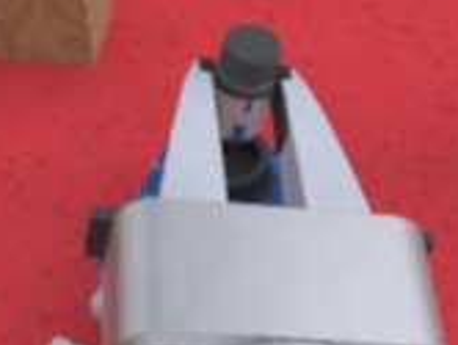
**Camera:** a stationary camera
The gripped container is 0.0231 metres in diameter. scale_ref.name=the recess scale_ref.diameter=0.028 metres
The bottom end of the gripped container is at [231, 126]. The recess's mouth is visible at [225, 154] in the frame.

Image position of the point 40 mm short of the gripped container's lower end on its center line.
[251, 50]
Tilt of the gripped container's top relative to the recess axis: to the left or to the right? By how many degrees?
Right, 13 degrees
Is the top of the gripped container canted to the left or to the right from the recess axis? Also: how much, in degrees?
Right, 13 degrees
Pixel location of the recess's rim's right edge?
[260, 152]
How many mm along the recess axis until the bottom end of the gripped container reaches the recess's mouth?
17.2 mm
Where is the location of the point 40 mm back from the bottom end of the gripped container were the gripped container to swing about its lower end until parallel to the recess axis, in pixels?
[227, 50]
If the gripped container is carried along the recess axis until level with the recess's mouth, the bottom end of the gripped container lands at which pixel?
[232, 156]
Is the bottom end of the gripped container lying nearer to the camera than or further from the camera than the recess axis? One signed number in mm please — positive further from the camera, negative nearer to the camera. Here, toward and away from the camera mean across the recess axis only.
-1.7
